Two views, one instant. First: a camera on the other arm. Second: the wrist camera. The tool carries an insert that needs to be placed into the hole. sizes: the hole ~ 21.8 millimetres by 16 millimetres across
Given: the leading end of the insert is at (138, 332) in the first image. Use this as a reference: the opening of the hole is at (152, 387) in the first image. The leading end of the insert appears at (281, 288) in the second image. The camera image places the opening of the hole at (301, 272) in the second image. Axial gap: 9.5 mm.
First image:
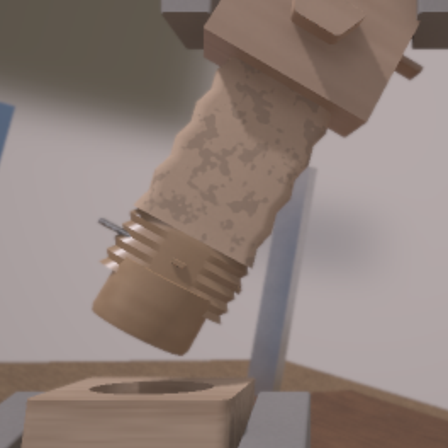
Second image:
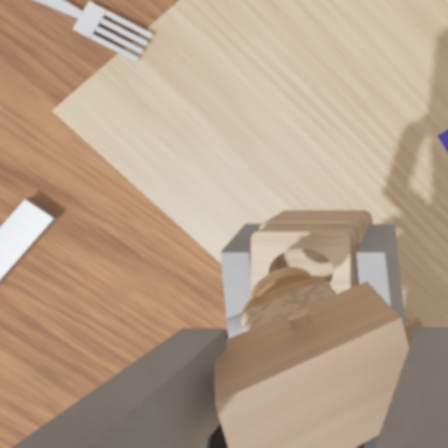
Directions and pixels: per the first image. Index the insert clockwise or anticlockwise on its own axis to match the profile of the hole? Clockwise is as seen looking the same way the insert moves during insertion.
clockwise

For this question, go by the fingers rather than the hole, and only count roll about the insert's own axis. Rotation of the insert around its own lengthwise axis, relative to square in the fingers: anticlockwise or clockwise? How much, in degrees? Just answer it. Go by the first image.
anticlockwise, 15°

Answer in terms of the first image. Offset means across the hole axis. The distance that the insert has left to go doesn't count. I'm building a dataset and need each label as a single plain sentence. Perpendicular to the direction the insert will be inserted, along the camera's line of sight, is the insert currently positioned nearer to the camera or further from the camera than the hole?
It is positioned nearer to the camera.

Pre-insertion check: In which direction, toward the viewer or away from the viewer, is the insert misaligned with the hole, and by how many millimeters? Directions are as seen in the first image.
Toward the viewer, 1.2 mm

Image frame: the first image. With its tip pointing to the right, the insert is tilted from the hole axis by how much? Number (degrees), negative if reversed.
-26

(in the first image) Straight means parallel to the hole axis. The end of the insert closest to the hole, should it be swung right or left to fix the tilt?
It should be swung right.
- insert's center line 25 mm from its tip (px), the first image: (210, 208)
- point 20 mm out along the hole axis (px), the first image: (161, 271)
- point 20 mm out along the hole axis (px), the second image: (277, 294)
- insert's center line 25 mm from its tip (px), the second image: (291, 314)
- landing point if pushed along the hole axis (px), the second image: (292, 278)
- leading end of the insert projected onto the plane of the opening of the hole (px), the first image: (133, 389)

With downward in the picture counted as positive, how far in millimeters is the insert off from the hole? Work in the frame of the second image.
+2.1 mm
